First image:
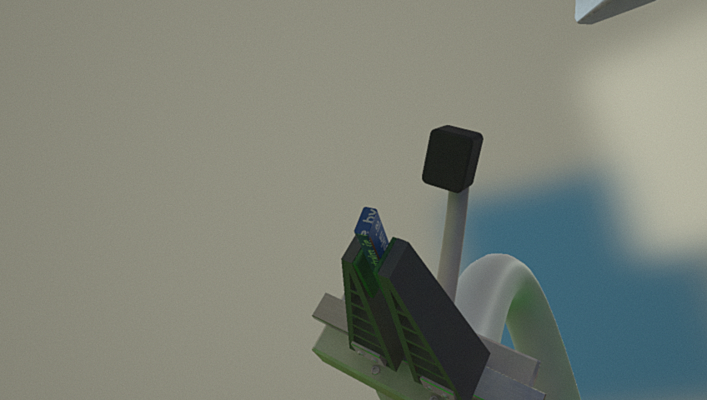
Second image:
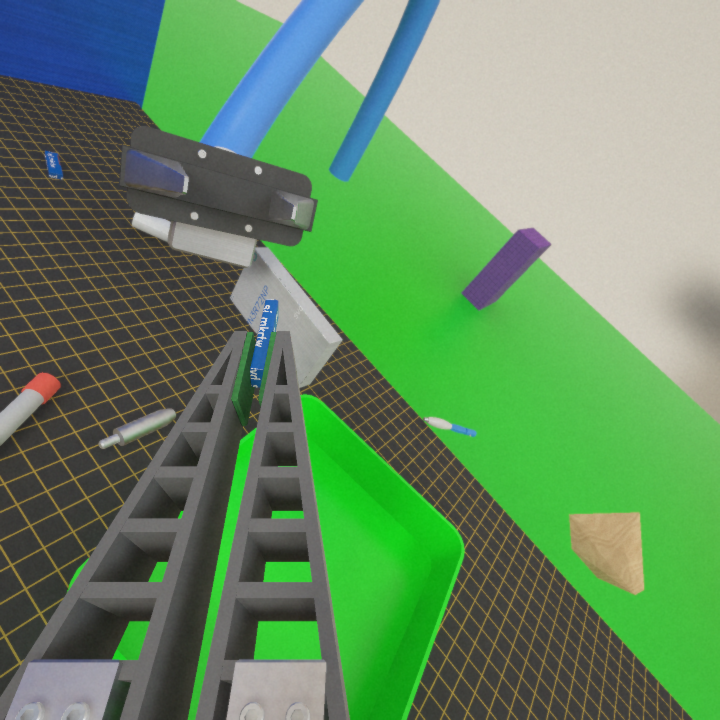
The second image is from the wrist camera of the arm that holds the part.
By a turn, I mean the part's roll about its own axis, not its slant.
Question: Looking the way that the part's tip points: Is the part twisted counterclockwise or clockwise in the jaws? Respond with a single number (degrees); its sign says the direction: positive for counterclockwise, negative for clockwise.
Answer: -9.2
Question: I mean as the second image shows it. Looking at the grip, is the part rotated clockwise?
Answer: yes
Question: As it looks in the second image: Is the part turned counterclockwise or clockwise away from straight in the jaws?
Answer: clockwise
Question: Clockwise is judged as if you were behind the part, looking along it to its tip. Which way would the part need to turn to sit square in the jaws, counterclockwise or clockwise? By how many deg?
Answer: counterclockwise, 9.2 degrees
